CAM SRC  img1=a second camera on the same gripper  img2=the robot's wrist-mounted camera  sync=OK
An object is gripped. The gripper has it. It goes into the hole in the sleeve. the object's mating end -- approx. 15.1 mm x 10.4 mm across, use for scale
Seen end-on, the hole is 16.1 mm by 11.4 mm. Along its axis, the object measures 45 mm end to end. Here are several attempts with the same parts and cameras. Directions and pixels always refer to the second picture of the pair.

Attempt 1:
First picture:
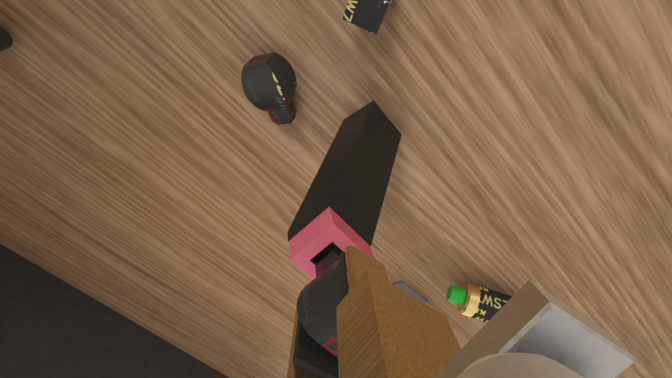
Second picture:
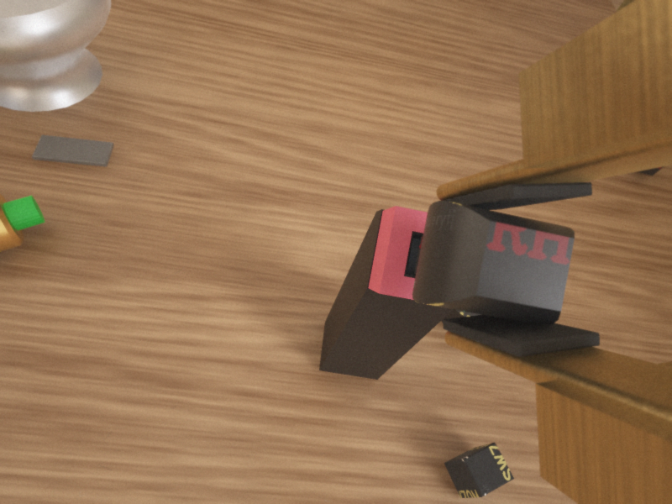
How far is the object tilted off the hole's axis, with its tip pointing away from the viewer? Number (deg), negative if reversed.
0
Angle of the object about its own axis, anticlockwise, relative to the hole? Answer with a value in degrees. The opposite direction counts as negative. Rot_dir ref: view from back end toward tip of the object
0
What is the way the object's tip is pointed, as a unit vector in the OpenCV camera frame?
[-0.12, -0.01, 0.99]

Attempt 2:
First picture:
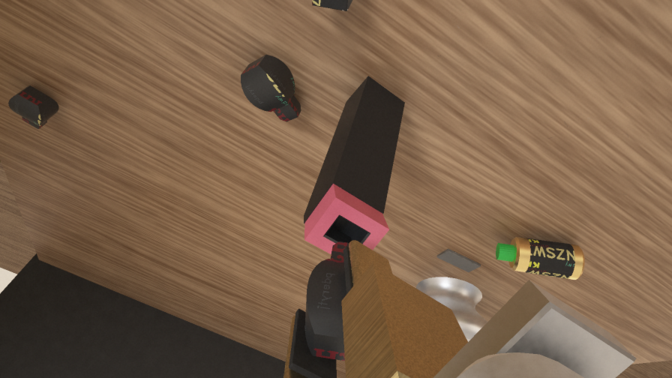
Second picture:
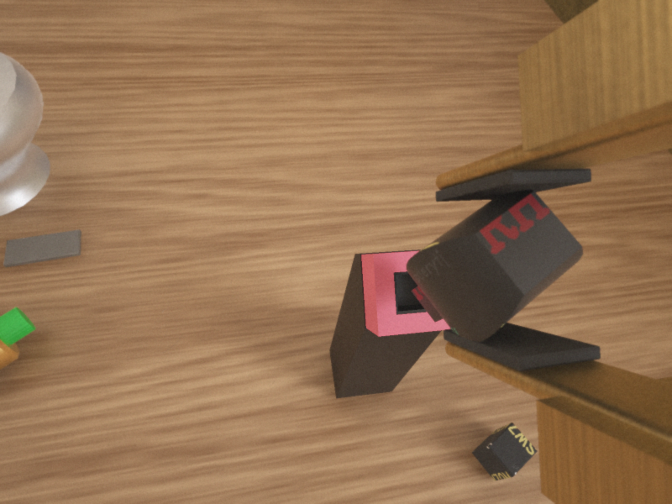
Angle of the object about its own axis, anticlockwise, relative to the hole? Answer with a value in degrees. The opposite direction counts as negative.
30
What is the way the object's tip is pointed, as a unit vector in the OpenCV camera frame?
[-0.16, 0.32, 0.93]

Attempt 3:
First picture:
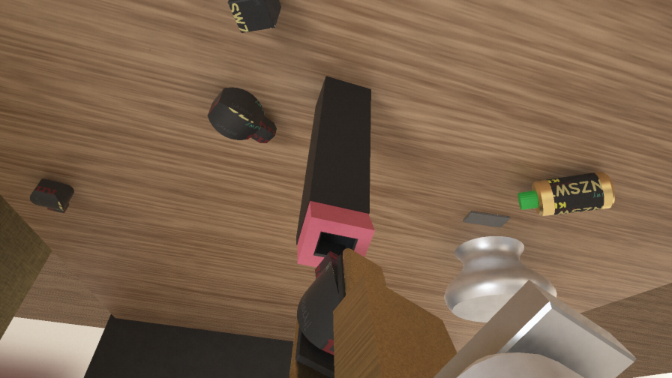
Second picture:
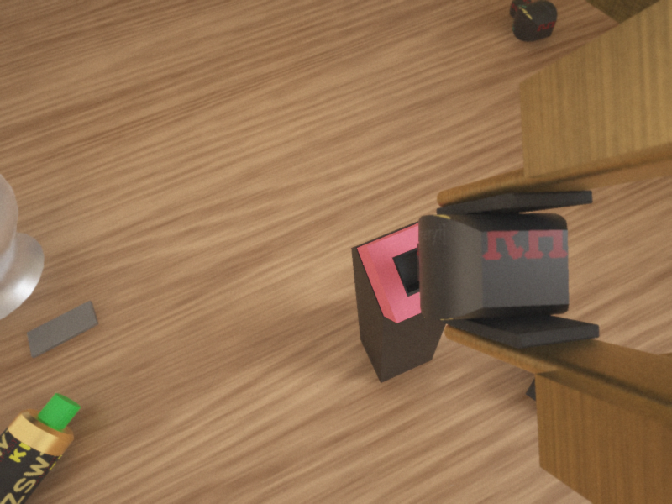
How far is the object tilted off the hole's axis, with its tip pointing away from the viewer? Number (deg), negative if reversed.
1
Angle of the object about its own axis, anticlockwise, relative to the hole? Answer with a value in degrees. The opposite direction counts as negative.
-20
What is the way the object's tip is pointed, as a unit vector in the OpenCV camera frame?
[-0.11, -0.01, 0.99]

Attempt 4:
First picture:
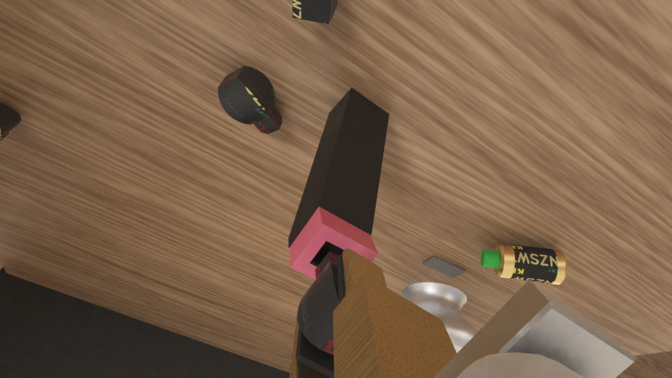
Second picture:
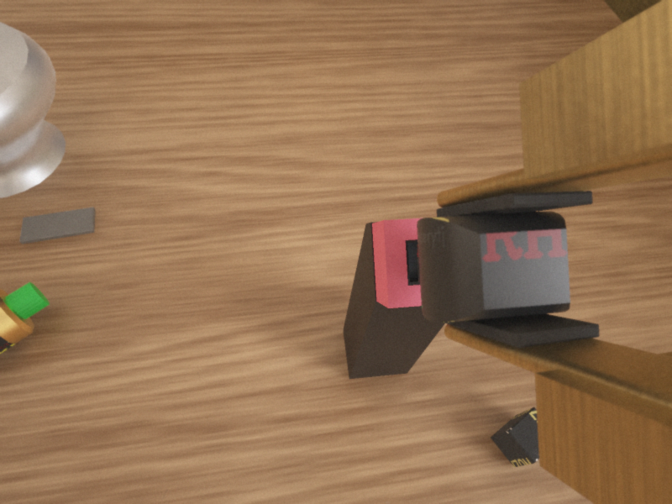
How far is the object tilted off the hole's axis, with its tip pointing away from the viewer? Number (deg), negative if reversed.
0
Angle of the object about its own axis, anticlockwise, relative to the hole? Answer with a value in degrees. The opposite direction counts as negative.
0
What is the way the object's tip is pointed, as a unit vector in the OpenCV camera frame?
[-0.11, -0.01, 0.99]
